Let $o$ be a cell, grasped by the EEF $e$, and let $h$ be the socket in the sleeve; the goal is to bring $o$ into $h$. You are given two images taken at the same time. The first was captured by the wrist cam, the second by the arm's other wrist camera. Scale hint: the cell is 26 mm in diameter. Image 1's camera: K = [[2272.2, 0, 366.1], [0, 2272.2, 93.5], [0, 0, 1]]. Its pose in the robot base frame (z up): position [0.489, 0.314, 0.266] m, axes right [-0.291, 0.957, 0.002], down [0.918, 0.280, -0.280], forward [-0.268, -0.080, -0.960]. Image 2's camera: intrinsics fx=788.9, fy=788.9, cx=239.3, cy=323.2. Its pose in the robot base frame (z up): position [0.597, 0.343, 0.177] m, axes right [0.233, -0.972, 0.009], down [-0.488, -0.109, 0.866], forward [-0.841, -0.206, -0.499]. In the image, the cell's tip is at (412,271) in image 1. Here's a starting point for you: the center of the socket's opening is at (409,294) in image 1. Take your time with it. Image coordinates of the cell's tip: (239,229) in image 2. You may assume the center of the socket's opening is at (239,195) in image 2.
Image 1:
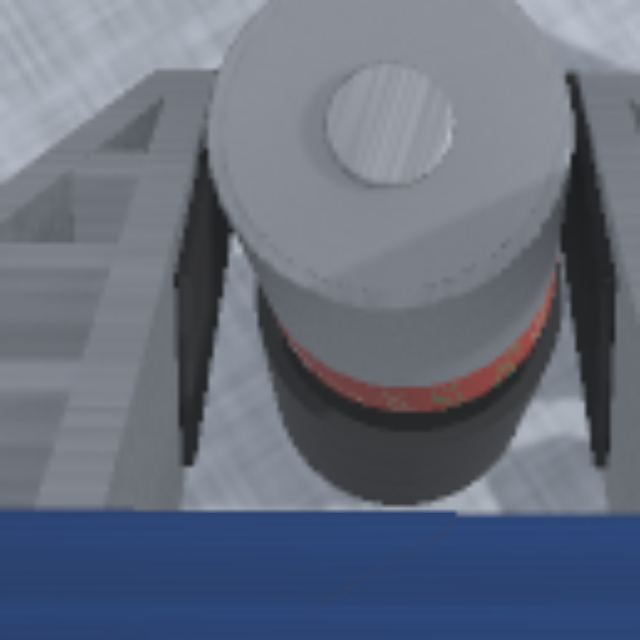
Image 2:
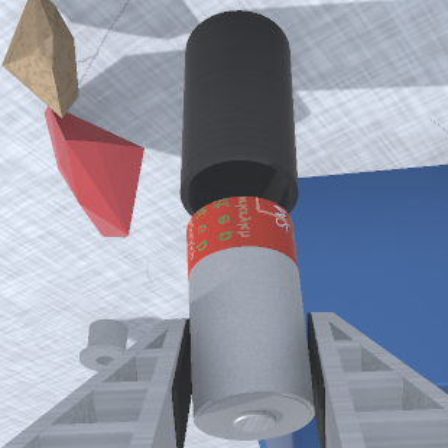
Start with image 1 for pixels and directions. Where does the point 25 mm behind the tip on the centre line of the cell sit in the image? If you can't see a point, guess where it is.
(401,208)

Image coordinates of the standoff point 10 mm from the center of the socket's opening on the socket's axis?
(411,273)

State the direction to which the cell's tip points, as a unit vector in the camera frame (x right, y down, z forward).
[0.05, 0.28, 0.96]

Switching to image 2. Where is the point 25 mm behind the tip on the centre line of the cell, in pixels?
(246,317)

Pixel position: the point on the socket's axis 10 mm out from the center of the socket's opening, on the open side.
(239,228)

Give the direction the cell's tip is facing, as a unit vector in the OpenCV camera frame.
[-0.06, -0.86, 0.50]

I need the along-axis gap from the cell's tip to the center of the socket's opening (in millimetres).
10.3

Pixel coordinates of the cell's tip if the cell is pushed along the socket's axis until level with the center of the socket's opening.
(239,196)

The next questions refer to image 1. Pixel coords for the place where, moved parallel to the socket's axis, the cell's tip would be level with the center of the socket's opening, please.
(409,293)

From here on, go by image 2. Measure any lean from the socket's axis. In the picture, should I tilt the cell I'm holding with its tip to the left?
No
